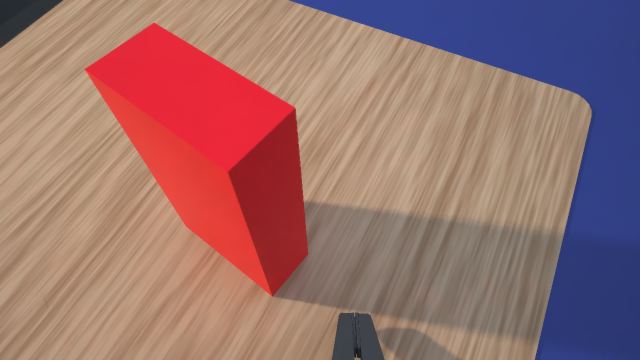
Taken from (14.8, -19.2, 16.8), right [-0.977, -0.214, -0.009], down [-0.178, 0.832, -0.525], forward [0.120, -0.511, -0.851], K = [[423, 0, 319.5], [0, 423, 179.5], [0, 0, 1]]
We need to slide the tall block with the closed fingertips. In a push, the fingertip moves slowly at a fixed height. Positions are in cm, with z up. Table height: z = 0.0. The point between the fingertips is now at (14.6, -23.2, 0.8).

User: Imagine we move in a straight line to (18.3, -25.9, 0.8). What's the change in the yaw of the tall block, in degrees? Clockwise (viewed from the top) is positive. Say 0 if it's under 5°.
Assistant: -10
